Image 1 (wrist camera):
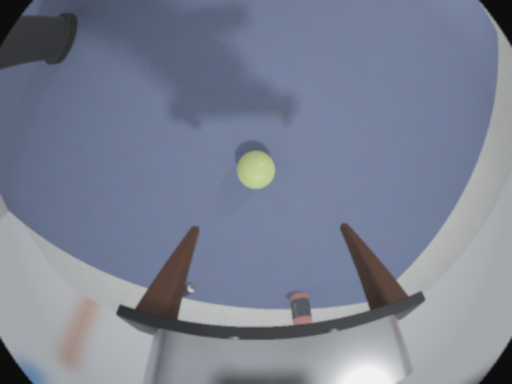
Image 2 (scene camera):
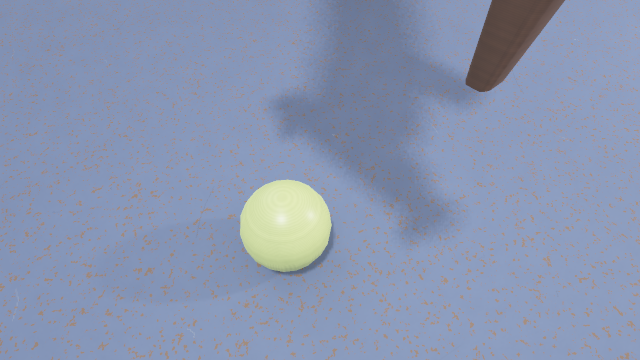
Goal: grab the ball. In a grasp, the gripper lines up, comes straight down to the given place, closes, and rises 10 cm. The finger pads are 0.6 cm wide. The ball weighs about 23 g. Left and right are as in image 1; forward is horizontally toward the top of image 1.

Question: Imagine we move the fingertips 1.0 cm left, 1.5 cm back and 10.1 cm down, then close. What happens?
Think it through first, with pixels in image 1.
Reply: Open fingertips: (215, 177) and (296, 176)
Their height above the table: 2.3 cm
Way in: clear.
The fingers overlap it by 1.8 cm from their tips.
Width at the pads: 3.9 cm
Once gripped, the pads press on it about 20° from head-on.
Weight: about 23 g
Center of mass: (255, 169), 0.7 cm horizontally from the middle of where it's gripped
The pads can hold that.
Answer: It's held firmly, and lifts cleanly.
